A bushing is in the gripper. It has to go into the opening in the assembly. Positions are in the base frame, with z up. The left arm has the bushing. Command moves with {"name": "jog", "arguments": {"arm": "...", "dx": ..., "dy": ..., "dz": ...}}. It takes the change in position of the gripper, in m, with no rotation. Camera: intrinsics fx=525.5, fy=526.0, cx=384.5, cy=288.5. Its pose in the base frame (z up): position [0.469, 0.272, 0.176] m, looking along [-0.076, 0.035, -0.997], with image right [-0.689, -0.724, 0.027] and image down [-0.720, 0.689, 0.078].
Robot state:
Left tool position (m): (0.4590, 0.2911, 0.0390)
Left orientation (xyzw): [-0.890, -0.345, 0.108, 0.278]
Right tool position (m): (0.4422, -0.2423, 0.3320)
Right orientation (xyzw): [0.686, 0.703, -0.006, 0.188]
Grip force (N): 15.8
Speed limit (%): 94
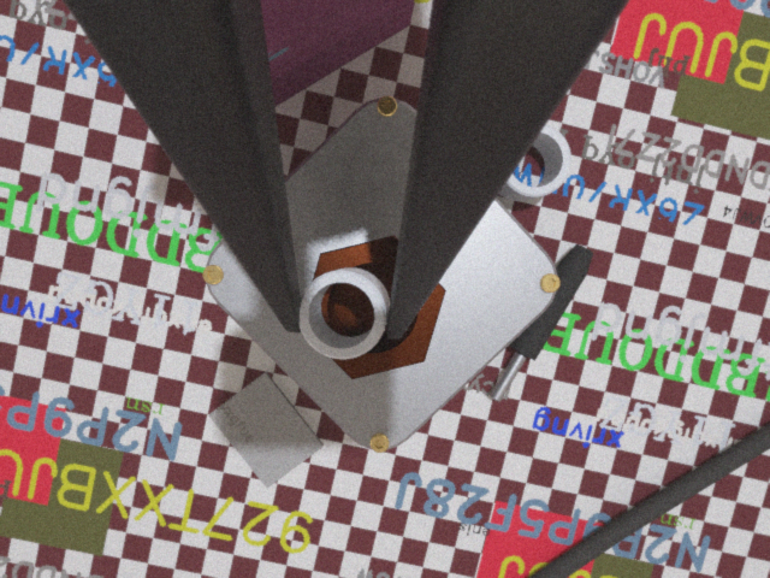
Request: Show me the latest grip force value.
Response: 15.8 N

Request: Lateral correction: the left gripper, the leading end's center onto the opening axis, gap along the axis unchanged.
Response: {"name": "jog", "arguments": {"arm": "left", "dx": -0.0045, "dy": -0.0042, "dz": 0.0000}}
